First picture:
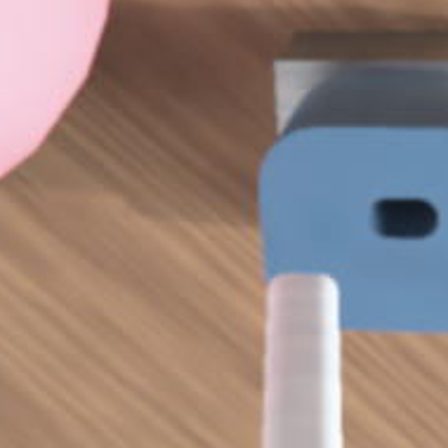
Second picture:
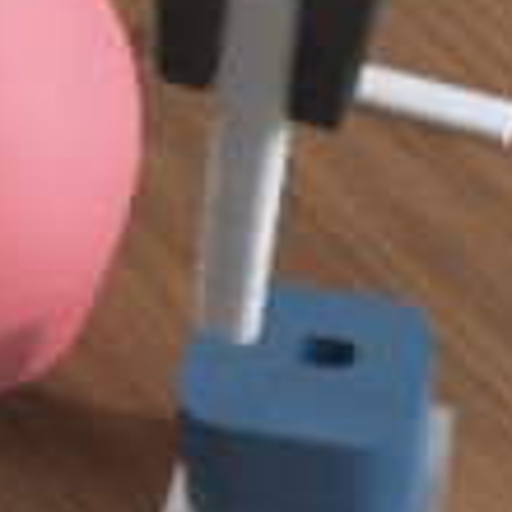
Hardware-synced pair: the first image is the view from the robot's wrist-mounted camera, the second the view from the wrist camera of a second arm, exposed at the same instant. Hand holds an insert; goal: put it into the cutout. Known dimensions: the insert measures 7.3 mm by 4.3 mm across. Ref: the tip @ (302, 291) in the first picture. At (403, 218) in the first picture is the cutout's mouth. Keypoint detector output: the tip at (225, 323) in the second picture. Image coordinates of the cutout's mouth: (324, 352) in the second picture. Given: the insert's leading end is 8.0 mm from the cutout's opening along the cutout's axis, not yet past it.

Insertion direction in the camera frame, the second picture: [0.03, 0.67, 0.74]
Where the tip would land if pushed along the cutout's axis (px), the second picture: (229, 373)
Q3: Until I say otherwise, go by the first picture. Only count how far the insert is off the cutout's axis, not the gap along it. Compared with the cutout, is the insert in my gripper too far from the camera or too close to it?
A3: It's too far from the camera.
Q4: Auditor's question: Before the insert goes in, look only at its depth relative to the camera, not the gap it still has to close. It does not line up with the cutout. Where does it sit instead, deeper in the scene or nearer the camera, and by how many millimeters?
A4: Deeper in the scene, 8.7 mm
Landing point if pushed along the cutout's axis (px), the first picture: (315, 262)
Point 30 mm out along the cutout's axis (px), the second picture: (320, 150)
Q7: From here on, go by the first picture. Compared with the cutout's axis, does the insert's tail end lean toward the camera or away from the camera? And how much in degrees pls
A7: Away, 7°
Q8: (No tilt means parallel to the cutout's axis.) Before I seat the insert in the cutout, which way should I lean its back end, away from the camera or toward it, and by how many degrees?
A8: Toward the camera, by 7 degrees.
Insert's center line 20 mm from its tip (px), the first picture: (301, 406)
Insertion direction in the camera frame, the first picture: [0.19, -0.47, 0.86]
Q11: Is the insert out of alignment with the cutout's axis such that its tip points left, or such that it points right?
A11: Left
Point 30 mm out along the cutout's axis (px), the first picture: (361, 334)
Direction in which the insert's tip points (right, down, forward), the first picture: [0.01, -0.63, 0.77]
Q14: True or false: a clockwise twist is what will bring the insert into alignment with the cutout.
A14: False
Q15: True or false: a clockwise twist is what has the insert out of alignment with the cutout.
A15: True
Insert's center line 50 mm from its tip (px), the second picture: (262, 26)
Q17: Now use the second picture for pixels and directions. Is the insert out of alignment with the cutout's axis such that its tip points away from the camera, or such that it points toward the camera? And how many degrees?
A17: Away, 13°
